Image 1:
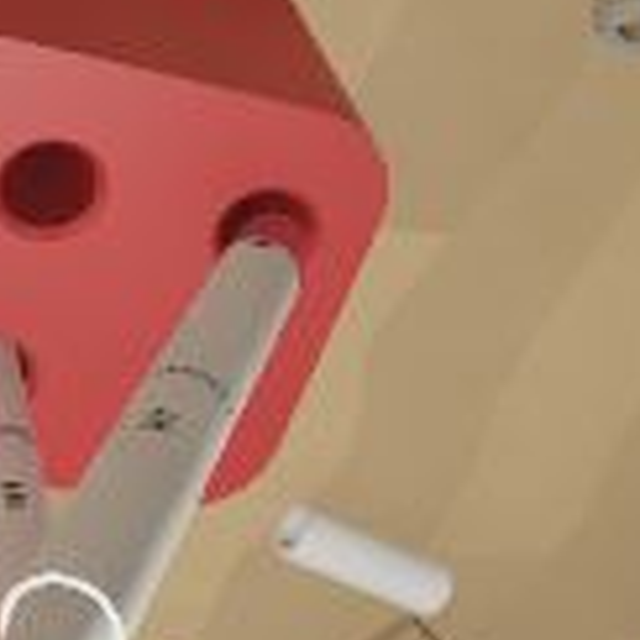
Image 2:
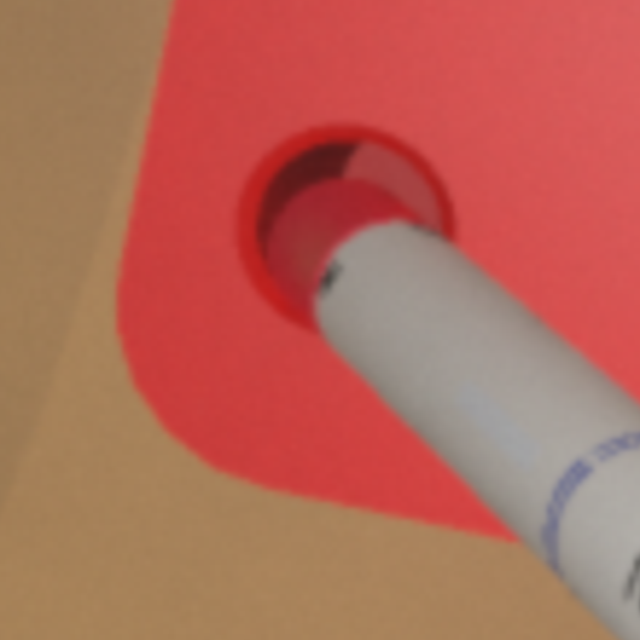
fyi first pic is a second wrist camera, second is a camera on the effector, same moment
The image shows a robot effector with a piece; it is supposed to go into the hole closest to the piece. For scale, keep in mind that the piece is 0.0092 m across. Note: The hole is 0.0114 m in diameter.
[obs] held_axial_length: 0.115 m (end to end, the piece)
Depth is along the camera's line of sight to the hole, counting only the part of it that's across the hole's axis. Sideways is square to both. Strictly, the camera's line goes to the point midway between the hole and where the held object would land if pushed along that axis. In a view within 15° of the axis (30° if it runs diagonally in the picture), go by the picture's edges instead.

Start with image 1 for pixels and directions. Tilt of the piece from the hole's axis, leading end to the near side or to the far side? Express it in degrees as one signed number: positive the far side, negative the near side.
+22

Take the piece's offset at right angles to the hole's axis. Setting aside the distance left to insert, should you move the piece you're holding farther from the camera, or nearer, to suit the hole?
Farther

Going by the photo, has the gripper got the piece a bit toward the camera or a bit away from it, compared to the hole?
A bit toward the camera, 0.6 mm.

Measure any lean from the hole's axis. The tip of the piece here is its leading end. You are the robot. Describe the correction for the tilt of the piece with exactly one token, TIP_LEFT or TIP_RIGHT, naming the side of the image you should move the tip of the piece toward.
TIP_LEFT

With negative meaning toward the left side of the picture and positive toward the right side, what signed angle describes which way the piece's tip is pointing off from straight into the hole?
+15°

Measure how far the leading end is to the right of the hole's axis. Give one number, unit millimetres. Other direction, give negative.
+0.3

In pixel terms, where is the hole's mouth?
(267, 237)

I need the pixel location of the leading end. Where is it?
(274, 248)

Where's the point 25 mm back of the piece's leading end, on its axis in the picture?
(235, 319)

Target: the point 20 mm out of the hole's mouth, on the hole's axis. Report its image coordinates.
(307, 332)

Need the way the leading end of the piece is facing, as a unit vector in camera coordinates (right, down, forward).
[0.29, -0.39, 0.88]

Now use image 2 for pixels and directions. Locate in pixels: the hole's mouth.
(346, 231)

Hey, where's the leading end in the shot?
(338, 246)

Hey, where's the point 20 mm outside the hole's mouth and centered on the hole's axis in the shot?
(293, 255)

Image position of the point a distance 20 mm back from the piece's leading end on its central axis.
(439, 339)

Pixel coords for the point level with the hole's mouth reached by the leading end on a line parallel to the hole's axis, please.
(347, 241)

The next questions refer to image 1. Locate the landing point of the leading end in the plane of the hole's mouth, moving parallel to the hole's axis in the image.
(267, 232)

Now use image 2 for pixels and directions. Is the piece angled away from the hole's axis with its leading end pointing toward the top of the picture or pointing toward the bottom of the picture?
Up
